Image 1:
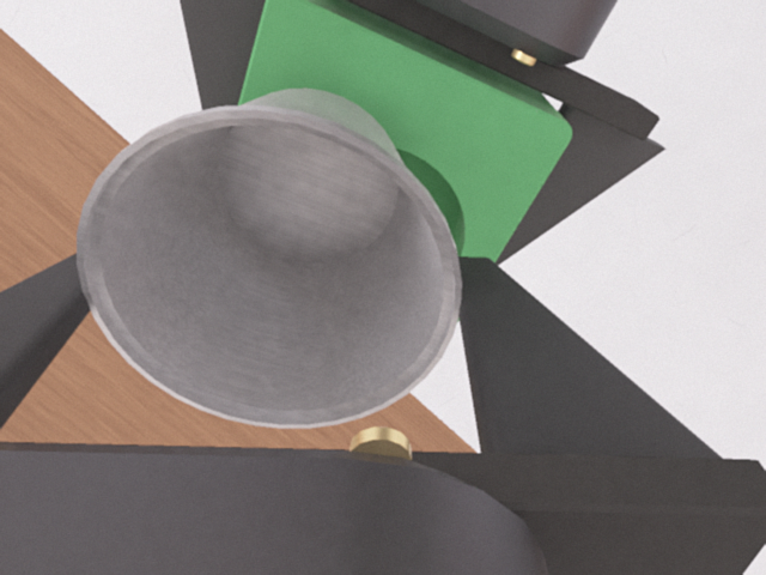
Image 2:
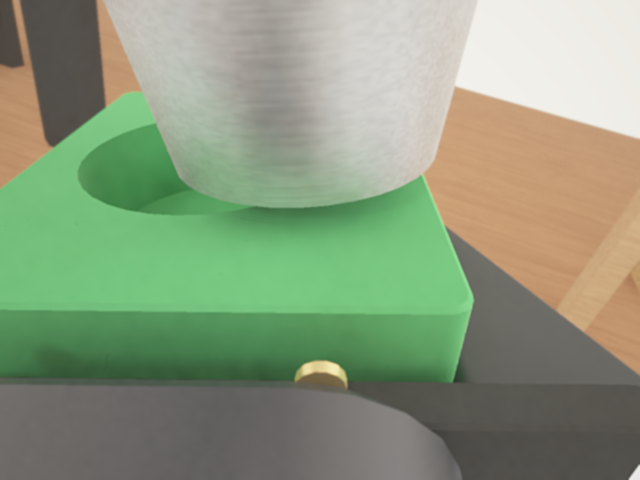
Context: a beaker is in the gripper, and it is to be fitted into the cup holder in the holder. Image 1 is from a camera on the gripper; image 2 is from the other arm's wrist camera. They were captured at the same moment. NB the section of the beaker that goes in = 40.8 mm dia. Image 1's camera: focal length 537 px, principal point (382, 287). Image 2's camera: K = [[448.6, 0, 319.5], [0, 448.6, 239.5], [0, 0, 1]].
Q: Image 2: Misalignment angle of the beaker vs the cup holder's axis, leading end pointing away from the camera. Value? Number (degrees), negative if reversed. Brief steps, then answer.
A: Leading end at (305, 146)
10 mm back along its center line: (301, 83)
If it were straight, that would be at (304, 83)
The difference has a component of 0.6 px further from the camera
At about 1.95 px/mm, that's 0.6 / 1.95 = 0.3 mm
Its rear end leans asin(0.3 / 10) = 2° that way, so its leading end points nearer to the camera
So: -2
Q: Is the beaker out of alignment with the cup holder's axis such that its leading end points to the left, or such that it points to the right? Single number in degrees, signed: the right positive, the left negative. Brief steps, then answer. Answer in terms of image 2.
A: Leading end at (305, 146)
10 mm back along its center line: (301, 83)
If it were straight, that would be at (304, 83)
The difference has a component of 3.0 px to the left
At about 6.67 px/mm, that's 3.0 / 6.67 = 0.4 mm
Its rear end leans asin(0.4 / 10) = 2° that way, so its leading end points to the right
So: 2
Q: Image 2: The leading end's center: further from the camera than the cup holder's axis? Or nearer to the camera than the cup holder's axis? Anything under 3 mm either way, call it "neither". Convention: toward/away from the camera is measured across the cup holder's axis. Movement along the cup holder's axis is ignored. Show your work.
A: Image 2: leading end at (305, 146), cup holder at (209, 153)
Image 1: leading end at (309, 184), cup holder at (372, 235)
Let g be the gap along the axis, d the offset away from image 2's camera, and s the offset to the right in image 2
s ≈ 16.3 mm
In image 2 it looks -0.4 mm out along the axis: 0.92 g + 0.38 d - 0.04 s = -0.4
In image 1 it looks -8.7 mm out along the axis: 0.45 g + 0.89 d - 0.07 s = -8.7
Solving: g = 4.8 mm, d = -10.9 mm
So: nearer
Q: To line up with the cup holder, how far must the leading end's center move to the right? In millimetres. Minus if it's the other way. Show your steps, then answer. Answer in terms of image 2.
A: Leading end at (305, 146), cup holder at (209, 153)
Gap along the axis ≈ 4.8 mm
Pushed straight in, it lands at (305, 173)
Its miss has a component of 94.2 px to the right
Scale that way ≈ 5.77 px/mm
Offset = 94.2 / 5.77 = 16.3 mm
So: -16.3
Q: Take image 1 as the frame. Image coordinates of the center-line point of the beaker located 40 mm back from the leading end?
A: (276, 287)
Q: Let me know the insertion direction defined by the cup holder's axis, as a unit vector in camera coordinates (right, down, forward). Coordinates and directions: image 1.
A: [0.05, -0.53, 0.85]
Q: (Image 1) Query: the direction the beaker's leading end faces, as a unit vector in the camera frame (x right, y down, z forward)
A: [0.02, -0.56, 0.83]
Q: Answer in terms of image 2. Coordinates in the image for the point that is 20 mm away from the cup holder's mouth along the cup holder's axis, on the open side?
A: (192, 34)
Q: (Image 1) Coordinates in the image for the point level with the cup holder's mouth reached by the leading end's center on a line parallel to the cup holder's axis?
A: (312, 177)
